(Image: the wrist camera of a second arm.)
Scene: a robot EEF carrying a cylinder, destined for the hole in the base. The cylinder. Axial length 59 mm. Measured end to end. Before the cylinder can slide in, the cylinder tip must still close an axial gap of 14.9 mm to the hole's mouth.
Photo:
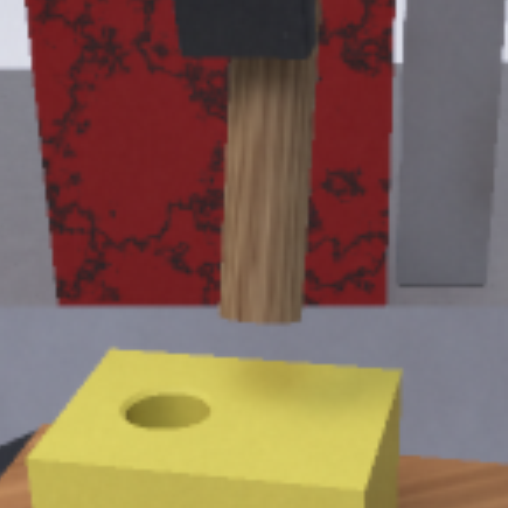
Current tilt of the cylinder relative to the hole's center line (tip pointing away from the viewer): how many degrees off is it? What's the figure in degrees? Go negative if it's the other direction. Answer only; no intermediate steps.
-15
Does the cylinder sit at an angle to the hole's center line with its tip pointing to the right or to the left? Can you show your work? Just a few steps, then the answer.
Tip at [260, 317]
30 mm back along its center line: [272, 89]
If it were straight, that would be at [255, 95]
The difference has a component of 20.0 px to the right
At about 7.77 px/mm, that's 20.0 / 7.77 = 2.6 mm
Its tail end leans asin(2.6 / 30) = 5° that way, so its tip points to the left
Final answer: left
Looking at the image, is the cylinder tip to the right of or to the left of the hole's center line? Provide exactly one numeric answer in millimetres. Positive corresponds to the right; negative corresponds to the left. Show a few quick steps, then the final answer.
Tip at [260, 317], hole at [167, 407]
Gap along the axis ≈ 14.9 mm
Pushed straight in, it lands at [262, 414]
Its miss has a component of 94.4 px to the right
Scale that way ≈ 6.9 px/mm
Offset = 94.4 / 6.9 = 13.7 mm
Final answer: 13.7
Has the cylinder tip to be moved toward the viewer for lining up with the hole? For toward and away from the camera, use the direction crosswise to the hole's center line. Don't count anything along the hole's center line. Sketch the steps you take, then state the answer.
Tip at [260, 317], hole at [167, 407]
Gap along the axis ≈ 14.9 mm
Pushed straight in, it lands at [262, 414]
Its miss has a component of 10.7 px toward the viewer
Scale that way ≈ 3.13 px/mm
Offset = 10.7 / 3.13 = 3.4 mm
Final answer: no
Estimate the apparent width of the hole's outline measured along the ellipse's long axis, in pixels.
85 px
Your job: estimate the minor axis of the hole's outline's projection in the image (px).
38 px
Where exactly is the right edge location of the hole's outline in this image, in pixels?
[210, 405]
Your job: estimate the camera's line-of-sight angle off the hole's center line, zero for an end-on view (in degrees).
63°
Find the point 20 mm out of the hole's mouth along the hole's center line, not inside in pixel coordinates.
[159, 277]
